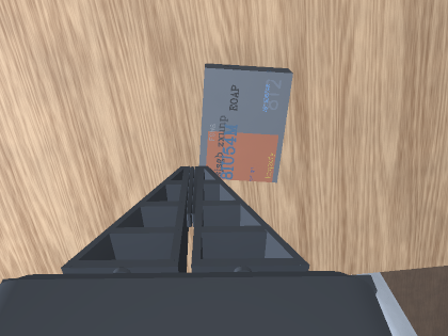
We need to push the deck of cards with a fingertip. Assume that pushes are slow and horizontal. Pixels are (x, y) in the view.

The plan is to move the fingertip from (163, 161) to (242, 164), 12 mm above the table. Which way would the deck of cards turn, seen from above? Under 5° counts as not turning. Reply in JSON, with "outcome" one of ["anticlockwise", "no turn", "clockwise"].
{"outcome": "anticlockwise"}
